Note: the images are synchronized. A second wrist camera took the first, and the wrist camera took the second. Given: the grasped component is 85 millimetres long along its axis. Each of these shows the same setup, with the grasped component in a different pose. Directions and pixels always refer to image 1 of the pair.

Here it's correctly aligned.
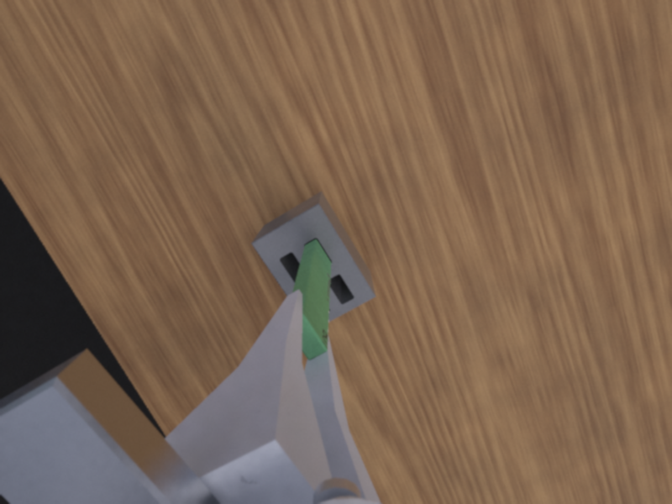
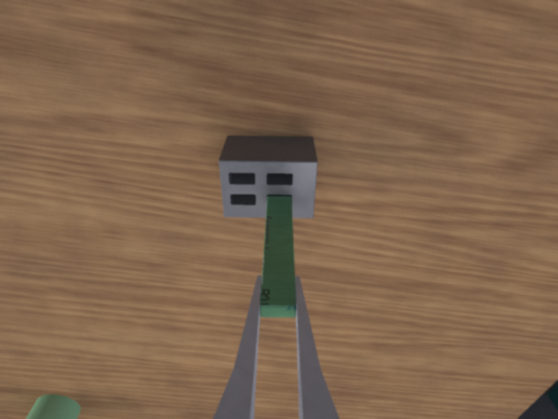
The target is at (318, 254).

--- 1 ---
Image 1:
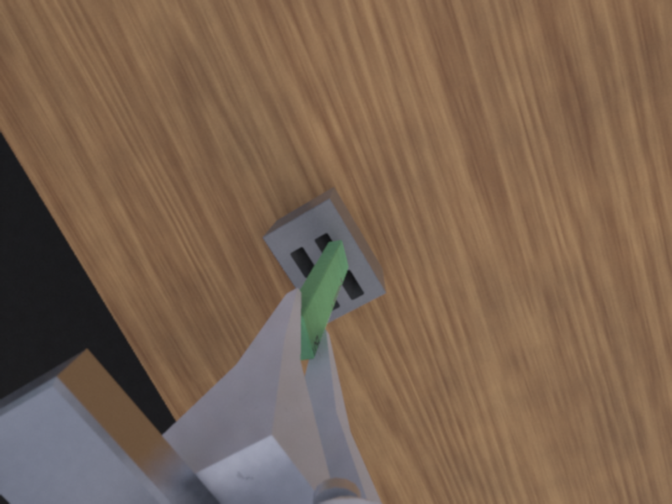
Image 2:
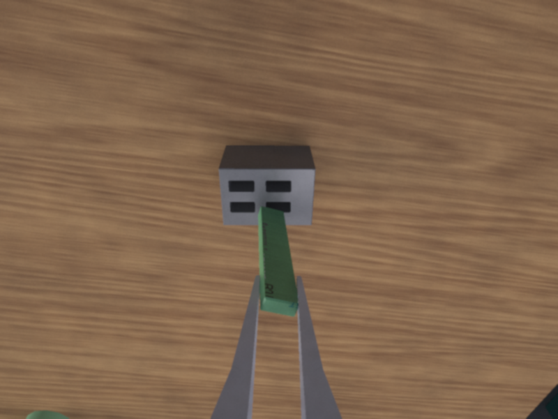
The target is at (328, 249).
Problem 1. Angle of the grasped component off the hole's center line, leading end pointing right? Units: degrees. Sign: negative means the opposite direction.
5.5

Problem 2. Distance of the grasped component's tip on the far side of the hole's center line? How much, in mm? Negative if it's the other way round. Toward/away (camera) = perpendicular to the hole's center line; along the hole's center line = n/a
1.2

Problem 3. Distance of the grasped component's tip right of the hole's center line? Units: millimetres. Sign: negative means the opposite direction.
5.5

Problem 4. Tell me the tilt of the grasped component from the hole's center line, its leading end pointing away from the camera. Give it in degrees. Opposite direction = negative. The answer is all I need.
-1.4

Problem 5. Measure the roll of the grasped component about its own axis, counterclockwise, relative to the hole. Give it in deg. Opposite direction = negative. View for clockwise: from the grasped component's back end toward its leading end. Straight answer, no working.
-17.0
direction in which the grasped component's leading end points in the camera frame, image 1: [0.15, -0.30, 0.94]

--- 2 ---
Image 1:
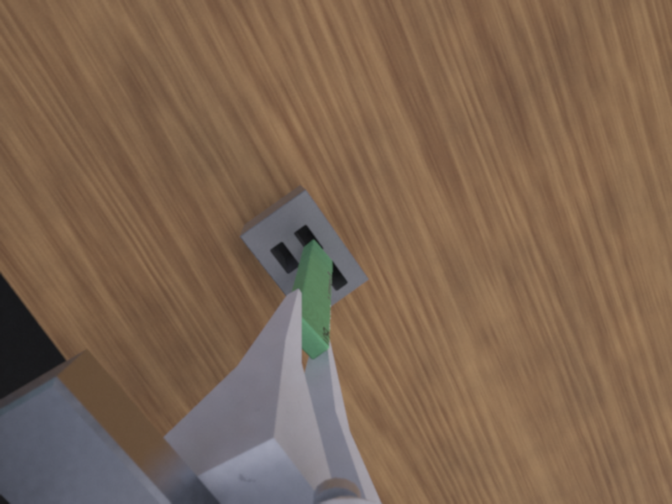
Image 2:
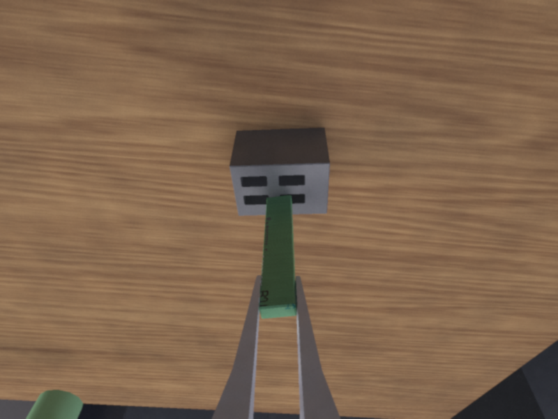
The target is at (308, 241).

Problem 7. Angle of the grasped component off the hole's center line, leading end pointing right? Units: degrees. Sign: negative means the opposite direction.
8.9

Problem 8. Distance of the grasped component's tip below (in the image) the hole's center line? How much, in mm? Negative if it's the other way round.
6.6

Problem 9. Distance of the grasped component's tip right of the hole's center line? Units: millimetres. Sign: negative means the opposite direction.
4.4

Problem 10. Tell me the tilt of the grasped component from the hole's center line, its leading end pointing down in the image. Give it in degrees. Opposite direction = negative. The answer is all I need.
-4.9

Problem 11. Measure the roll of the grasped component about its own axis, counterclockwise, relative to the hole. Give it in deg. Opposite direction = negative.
5.4
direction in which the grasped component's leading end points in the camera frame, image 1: [0.00, -0.29, 0.96]
